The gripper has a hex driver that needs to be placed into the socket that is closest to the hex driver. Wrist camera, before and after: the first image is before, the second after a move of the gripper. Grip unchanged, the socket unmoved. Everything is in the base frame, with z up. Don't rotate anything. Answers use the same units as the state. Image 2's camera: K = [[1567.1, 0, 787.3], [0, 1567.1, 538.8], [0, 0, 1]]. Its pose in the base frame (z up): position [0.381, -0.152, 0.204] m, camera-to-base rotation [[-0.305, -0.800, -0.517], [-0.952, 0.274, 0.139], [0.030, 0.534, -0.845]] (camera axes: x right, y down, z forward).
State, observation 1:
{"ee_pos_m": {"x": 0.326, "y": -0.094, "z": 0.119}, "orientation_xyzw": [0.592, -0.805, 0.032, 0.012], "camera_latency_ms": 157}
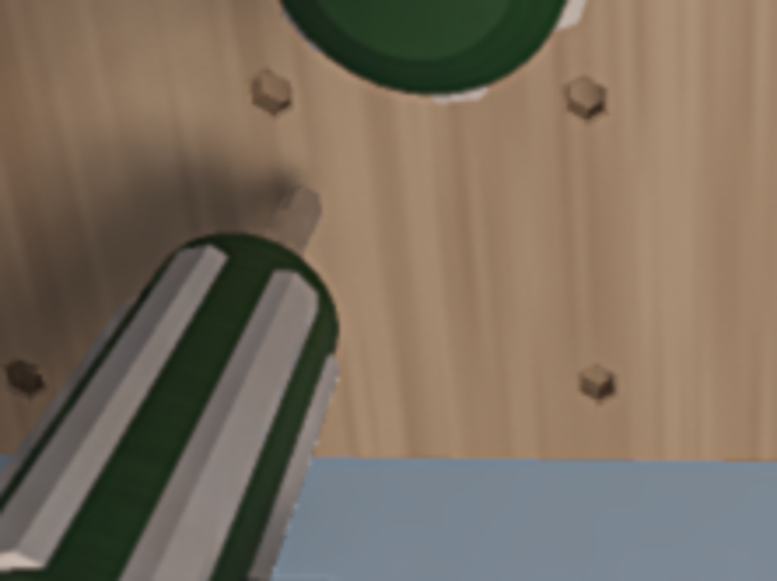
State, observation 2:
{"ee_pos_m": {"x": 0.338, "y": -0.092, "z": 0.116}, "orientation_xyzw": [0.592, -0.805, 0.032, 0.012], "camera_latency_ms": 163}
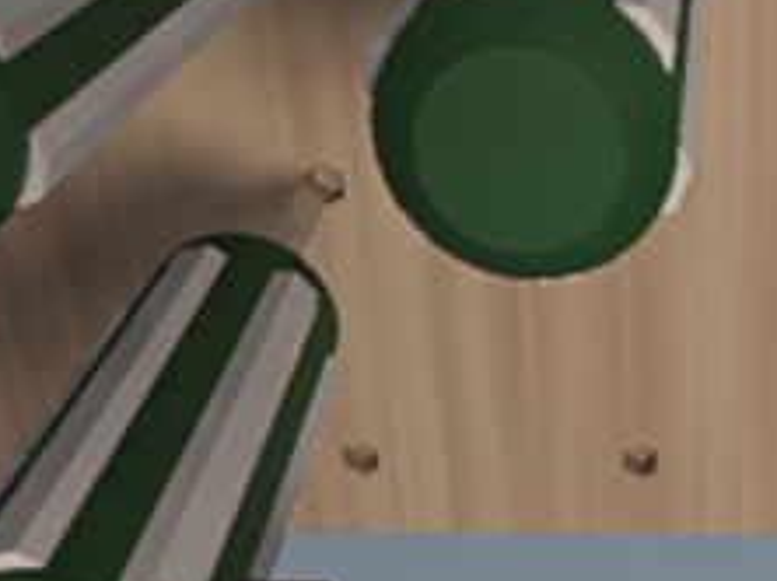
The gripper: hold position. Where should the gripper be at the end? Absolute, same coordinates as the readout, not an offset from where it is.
{"x": 0.338, "y": -0.092, "z": 0.116}
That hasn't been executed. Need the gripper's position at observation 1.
{"x": 0.326, "y": -0.094, "z": 0.119}
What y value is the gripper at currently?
-0.092
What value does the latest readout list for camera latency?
163 ms
